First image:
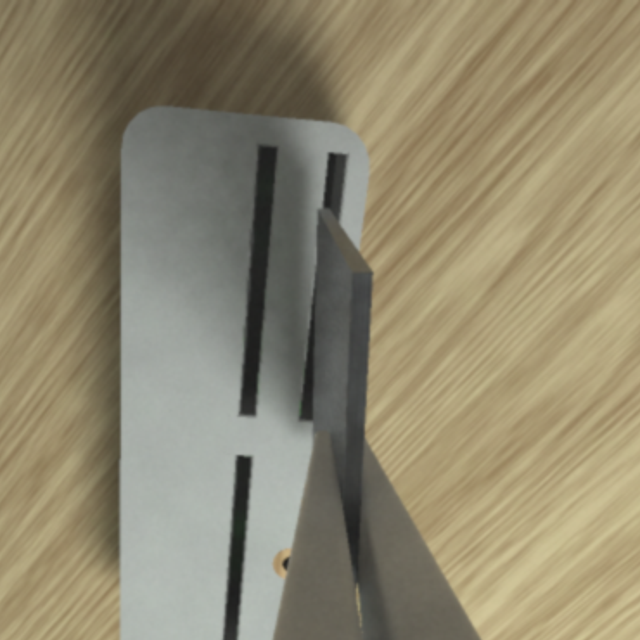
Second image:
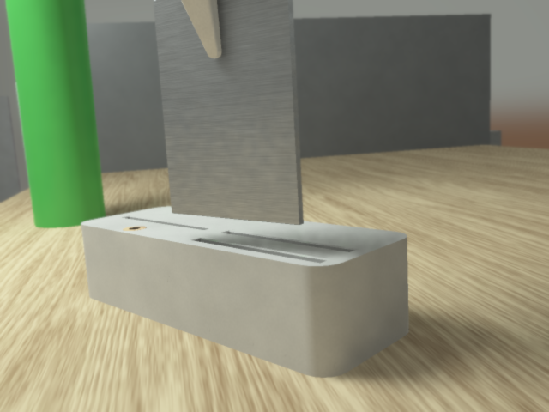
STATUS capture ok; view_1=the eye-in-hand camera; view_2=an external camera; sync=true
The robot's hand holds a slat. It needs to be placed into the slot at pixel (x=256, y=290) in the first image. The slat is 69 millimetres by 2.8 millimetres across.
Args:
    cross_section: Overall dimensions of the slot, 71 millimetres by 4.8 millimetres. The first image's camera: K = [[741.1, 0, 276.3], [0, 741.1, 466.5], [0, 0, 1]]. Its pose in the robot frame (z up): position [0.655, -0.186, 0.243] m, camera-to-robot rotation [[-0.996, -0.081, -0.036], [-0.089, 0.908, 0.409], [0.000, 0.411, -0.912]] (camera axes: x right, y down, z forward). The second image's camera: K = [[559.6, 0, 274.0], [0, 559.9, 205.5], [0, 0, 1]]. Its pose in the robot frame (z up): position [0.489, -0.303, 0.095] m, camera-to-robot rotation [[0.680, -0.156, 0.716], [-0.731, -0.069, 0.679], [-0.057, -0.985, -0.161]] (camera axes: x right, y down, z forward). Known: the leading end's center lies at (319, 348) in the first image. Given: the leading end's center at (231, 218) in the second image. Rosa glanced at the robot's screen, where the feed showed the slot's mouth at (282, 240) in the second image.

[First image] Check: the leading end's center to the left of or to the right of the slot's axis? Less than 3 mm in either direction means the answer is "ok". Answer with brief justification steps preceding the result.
Leading end at (319, 348), slot at (256, 290)
Gap along the axis ≈ 11.4 mm
Pushed straight in, it lands at (317, 337)
Its miss has a component of 60.9 px to the right
Scale that way ≈ 3.71 px/mm
Offset = 60.9 / 3.71 = 16.4 mm
=> right
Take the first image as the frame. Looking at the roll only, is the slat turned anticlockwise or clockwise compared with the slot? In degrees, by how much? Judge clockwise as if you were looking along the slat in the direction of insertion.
5° anticlockwise
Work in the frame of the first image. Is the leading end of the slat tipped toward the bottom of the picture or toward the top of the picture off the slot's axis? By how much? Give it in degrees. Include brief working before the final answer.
Leading end at (319, 348)
50 mm back along its center line: (333, 415)
If it were straight, that would be at (333, 415)
The difference has a component of 0.0 px toward the top of the picture
At about 4.76 px/mm, that's 0.0 / 4.76 = 0.0 mm
Its tail end leans asin(0.0 / 50) = 0° that way
=> 0°
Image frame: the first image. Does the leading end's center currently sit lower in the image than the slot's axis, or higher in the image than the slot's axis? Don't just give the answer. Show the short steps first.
Leading end at (319, 348), slot at (256, 290)
Gap along the axis ≈ 11.4 mm
Pushed straight in, it lands at (317, 337)
Its miss has a component of 46.6 px toward the bottom of the picture
Scale that way ≈ 3.69 px/mm
Offset = 46.6 / 3.69 = 12.6 mm
=> lower
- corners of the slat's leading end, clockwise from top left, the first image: (317, 209), (328, 209), (321, 469), (311, 469)
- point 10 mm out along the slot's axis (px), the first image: (255, 298)
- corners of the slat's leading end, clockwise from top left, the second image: (172, 213), (176, 212), (303, 223), (298, 225)
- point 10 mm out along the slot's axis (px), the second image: (281, 216)
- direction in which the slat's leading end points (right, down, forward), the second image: [0.06, 0.99, 0.16]
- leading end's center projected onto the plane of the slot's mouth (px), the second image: (233, 245)
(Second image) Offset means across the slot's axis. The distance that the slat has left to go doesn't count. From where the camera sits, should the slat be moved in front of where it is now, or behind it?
behind
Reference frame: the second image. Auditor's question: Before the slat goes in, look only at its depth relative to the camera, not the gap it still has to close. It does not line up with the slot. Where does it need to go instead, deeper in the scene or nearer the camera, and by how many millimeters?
Deeper in the scene, 4.4 mm
